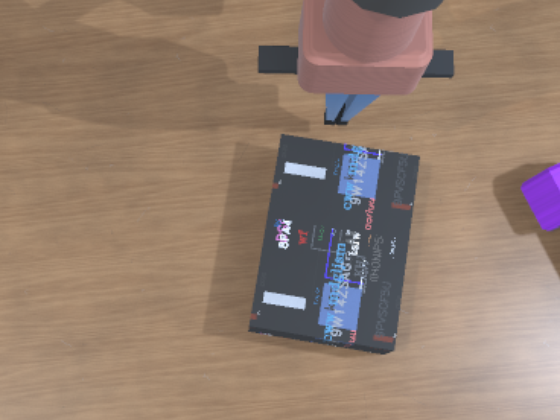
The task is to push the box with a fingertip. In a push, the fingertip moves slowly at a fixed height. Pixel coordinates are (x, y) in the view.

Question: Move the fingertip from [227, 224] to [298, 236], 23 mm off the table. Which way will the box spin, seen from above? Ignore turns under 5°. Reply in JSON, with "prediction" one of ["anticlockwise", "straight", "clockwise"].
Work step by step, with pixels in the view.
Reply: In the view, it goes mostly right.
The center of mass is at [332, 245].
The push's line passes through the center of mass.
Pushing right, through the center of mass, slides it with almost no turn.
Answer: {"prediction": "straight"}
